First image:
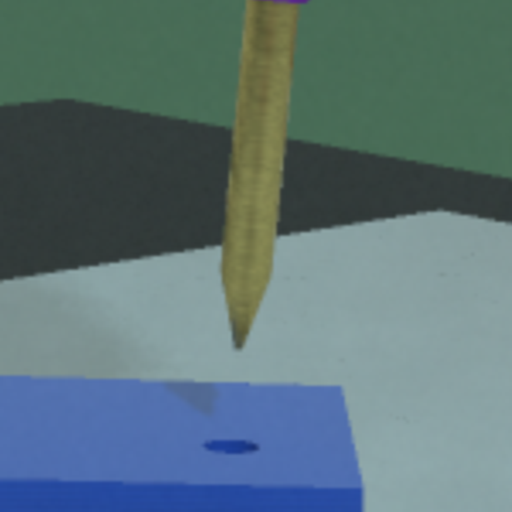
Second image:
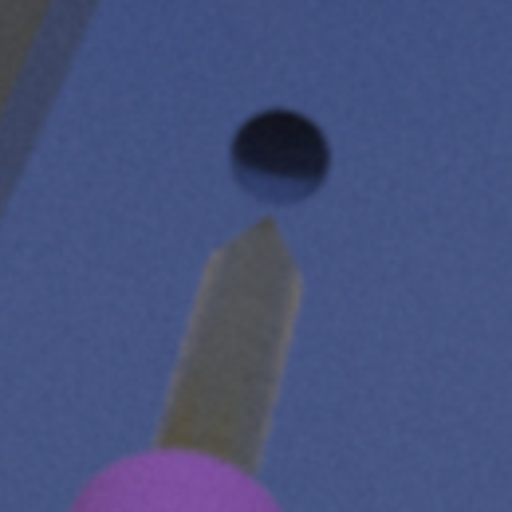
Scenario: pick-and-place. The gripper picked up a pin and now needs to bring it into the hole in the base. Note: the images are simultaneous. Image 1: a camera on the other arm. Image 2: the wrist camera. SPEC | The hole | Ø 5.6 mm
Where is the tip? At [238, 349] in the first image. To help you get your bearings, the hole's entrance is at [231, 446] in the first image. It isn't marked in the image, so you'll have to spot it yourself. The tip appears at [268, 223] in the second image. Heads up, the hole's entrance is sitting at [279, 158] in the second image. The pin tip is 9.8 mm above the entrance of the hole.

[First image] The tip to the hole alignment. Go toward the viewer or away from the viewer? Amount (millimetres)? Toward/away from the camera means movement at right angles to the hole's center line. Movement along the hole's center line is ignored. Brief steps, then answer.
The first image: tip at [238, 349], hole at [231, 446]
The second image: tip at [268, 223], hole at [279, 158]
Let g be the gap along the axis, d the offset away from the first image's camera, and s the offset to the right in the first image
s ≈ 0.5 mm
In the first image it looks 9.5 mm out along the axis: 0.97 g + 0.24 d = 9.5
In the second image it looks 3.4 mm out along the axis: 0.37 g + 0.84 d - 0.39 s = 3.4
Solving: g = 9.8 mm, d = 0.0 mm
Answer: 0.0 mm
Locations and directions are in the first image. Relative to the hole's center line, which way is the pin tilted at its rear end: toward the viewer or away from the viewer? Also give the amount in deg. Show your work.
If it were straight, the pin would be seen about 78° from end-on
It's seen about 80° from end-on
Its rear end leans 80 - 78 = 2° away from the viewer, so its tip points toward the viewer
Answer: Away, 2°
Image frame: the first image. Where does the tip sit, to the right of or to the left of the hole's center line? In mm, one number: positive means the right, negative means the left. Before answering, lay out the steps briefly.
Tip at [238, 349], hole at [231, 446]
Gap along the axis ≈ 9.8 mm
Pushed straight in, it lands at [236, 447]
Its miss has a component of 5.4 px to the right
Scale that way ≈ 10.07 px/mm
Offset = 5.4 / 10.07 = 0.5 mm
Answer: 0.5
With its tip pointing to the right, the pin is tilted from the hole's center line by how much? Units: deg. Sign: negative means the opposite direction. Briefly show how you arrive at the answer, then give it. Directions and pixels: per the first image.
Tip at [238, 349]
30 mm back along its center line: [268, 41]
If it were straight, that would be at [244, 40]
The difference has a component of 24.3 px to the right
At about 10.5 px/mm, that's 24.3 / 10.5 = 2.3 mm
Its rear end leans asin(2.3 / 30) = 4° that way, so its tip points to the left
Answer: -4
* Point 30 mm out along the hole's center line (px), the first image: [236, 143]
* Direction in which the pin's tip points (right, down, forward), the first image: [-0.13, 0.95, 0.29]
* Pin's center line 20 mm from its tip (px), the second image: [223, 393]
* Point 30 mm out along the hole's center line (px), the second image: [269, 400]
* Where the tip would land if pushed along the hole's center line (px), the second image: [272, 152]
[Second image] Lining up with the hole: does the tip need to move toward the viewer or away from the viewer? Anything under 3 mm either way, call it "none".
none
